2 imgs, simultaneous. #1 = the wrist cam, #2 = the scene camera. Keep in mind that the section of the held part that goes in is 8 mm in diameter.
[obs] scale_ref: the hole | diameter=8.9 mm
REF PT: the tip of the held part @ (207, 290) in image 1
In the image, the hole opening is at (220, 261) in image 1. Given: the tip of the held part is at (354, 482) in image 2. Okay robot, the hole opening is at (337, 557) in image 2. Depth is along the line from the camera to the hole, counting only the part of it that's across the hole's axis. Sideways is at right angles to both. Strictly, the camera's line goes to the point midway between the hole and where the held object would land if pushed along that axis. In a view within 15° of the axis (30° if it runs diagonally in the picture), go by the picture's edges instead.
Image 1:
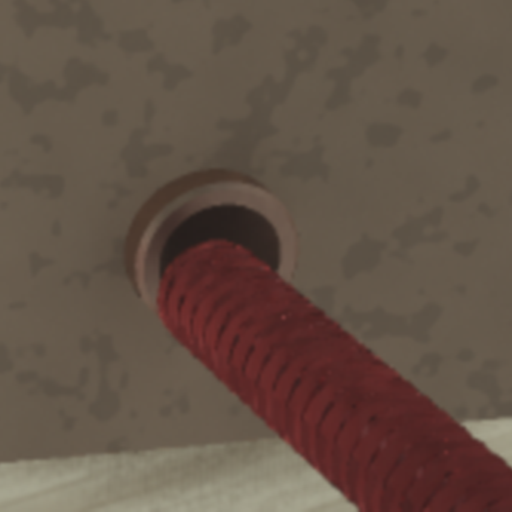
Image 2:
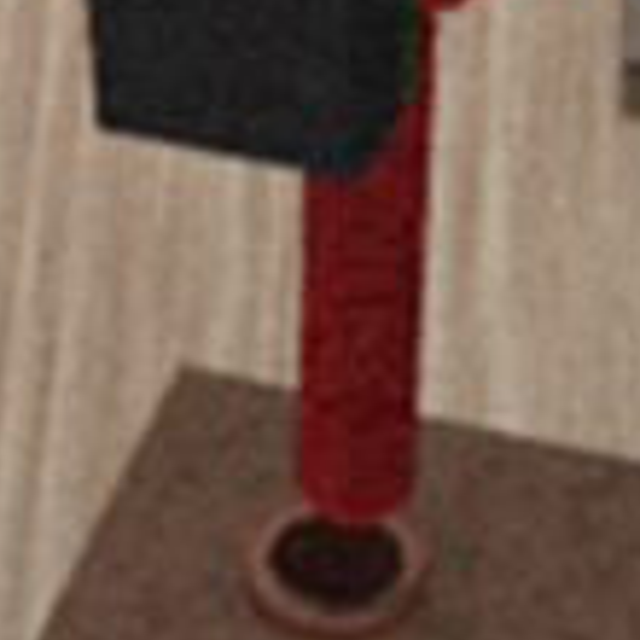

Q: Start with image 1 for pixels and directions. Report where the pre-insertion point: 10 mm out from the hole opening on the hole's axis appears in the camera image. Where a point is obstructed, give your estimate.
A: (287, 335)
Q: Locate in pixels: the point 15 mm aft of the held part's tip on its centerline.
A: (334, 401)
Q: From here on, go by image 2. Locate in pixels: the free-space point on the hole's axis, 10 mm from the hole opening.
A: (338, 441)
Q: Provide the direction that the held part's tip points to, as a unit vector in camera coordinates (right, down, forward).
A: [-0.06, 0.67, 0.74]
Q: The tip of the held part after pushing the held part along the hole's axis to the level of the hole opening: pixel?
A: (354, 529)
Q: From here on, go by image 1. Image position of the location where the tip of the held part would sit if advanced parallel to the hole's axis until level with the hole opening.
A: (181, 260)
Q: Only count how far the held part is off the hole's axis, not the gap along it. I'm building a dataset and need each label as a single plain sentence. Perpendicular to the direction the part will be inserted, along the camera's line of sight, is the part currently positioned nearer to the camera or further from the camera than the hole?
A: It is positioned nearer to the camera.
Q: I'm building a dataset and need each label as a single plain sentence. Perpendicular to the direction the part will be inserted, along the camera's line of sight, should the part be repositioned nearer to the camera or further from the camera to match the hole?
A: It should be repositioned further from the camera.
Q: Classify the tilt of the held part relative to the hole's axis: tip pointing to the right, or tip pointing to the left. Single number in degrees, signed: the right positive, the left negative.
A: -5
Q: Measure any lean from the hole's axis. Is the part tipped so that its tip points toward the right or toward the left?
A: Its tip points toward the left.
